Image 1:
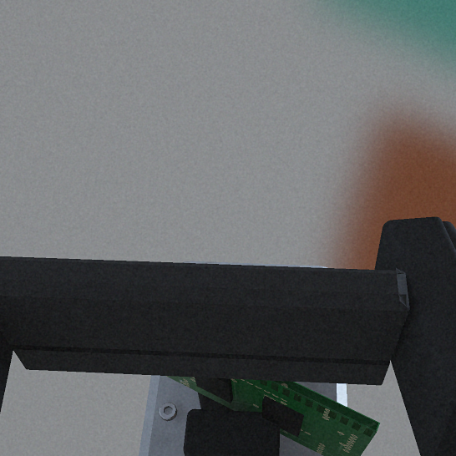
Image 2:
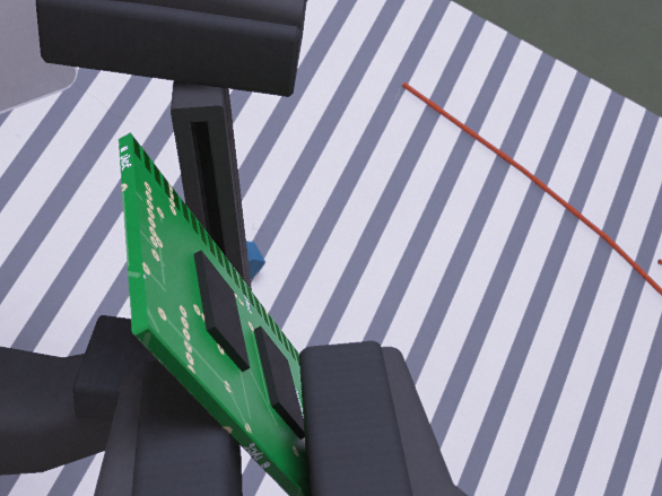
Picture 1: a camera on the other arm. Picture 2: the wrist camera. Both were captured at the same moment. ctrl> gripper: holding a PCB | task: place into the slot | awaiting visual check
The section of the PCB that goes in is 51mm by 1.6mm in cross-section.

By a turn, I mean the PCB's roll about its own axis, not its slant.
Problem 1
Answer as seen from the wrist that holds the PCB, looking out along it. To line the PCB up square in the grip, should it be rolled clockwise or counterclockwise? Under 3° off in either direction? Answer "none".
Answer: clockwise

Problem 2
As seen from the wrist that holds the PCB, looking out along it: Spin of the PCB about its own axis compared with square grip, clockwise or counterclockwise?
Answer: counterclockwise
